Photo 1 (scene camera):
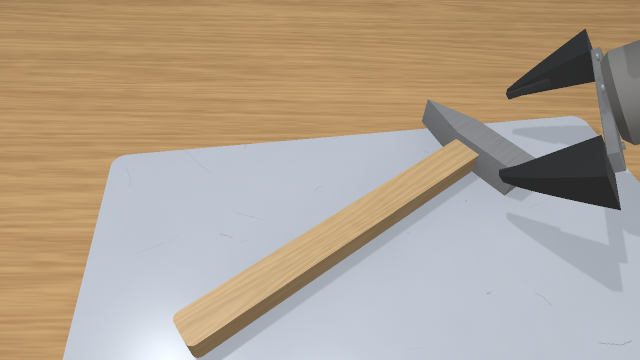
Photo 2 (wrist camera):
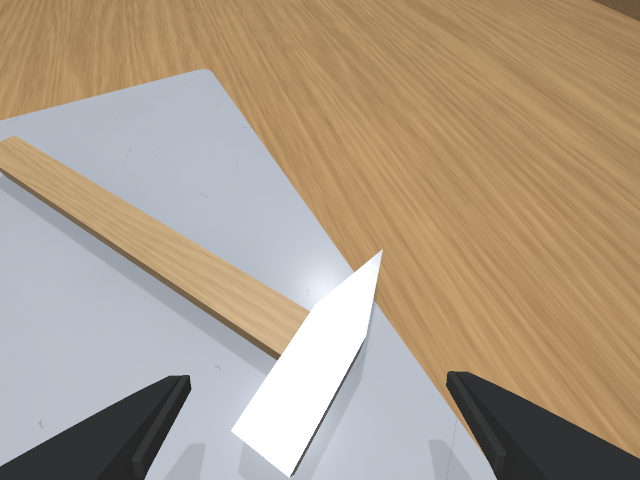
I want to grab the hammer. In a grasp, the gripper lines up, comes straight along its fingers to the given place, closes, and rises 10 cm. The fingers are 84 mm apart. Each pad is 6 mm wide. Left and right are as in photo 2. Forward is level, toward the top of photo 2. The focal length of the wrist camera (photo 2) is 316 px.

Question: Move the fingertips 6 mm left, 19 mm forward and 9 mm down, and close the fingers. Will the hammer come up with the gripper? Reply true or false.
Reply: false
